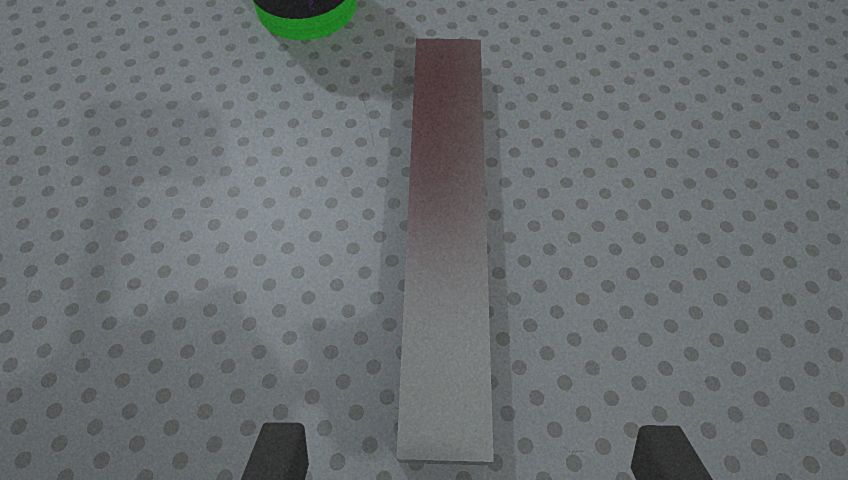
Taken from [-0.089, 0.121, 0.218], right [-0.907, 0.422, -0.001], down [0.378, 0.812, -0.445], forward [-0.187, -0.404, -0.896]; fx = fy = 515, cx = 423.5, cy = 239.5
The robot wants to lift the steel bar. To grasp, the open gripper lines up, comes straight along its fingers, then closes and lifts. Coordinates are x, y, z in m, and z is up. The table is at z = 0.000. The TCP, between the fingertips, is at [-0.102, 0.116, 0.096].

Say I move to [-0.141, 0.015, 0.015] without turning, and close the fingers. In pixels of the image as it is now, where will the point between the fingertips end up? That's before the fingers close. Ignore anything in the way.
[430, 206]

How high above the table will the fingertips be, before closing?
0.015 m

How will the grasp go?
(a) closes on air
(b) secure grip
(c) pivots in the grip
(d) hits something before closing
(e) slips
b
